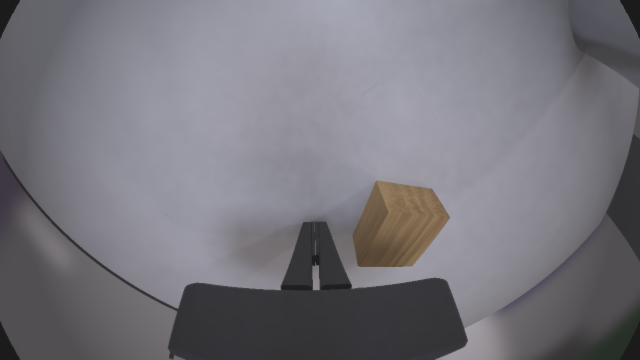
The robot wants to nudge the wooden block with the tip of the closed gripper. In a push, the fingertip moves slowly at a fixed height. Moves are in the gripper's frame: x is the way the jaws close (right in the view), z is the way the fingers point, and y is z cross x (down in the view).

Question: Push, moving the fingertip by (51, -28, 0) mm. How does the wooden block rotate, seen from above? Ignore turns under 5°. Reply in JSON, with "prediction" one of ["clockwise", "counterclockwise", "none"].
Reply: {"prediction": "clockwise"}
